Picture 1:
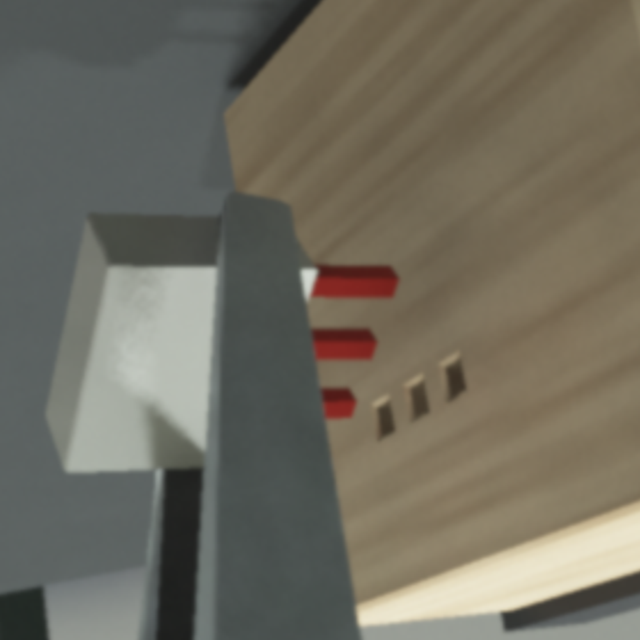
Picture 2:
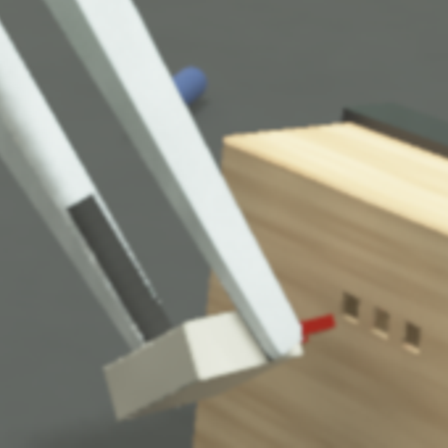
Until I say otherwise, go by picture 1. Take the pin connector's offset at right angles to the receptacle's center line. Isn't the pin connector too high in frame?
Yes
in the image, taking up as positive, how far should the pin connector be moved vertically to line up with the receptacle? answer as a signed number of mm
-6.1 mm
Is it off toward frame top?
Yes
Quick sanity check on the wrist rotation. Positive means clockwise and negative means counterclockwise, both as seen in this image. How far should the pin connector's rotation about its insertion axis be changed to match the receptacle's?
35°
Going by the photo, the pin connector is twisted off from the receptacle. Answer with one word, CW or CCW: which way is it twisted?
CCW
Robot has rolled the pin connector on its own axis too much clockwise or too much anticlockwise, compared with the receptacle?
anticlockwise
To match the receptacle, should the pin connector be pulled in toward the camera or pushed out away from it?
Pushed out
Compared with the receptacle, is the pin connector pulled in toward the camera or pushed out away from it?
Pulled in
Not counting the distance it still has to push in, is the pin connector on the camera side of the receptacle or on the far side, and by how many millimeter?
On the camera side, 7.2 mm.
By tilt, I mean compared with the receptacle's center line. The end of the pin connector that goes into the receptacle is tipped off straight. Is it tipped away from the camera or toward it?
toward
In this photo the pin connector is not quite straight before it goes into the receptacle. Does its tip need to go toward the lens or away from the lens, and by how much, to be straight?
Away from the lens, 2°
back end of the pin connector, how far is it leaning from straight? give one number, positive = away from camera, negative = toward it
+2°
